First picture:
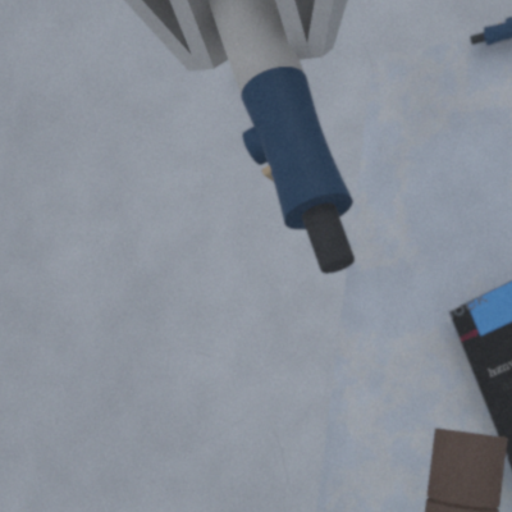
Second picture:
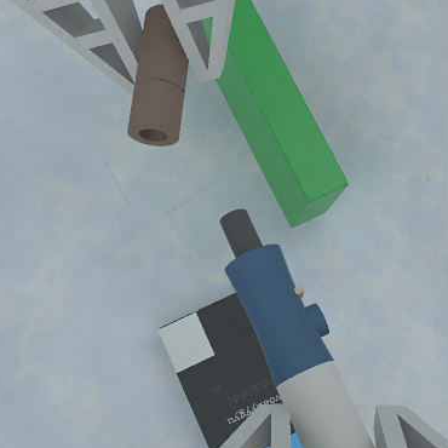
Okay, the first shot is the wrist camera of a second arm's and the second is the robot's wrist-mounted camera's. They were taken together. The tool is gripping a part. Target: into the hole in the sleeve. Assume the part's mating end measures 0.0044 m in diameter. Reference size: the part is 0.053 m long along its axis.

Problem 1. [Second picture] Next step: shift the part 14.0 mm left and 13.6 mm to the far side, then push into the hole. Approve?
No. Swing the part's back end 28° left and 6° to the far side, pivoting on its leading end. Then make that move, and guide it straight in.
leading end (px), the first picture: (338, 265)
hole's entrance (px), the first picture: (470, 432)
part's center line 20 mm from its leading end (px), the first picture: (286, 123)
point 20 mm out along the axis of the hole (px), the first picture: (489, 273)
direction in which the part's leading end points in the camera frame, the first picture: [0.33, 0.91, -0.24]
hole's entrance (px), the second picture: (153, 135)
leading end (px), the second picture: (232, 215)
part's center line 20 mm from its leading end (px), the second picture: (289, 340)
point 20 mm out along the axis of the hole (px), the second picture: (137, 246)
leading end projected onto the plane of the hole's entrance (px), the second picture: (242, 110)
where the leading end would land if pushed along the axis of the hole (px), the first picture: (317, 412)
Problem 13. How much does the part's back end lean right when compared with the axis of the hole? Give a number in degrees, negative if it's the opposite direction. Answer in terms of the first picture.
-27
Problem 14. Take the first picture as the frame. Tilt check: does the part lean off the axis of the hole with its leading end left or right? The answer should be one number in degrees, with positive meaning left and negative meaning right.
-27
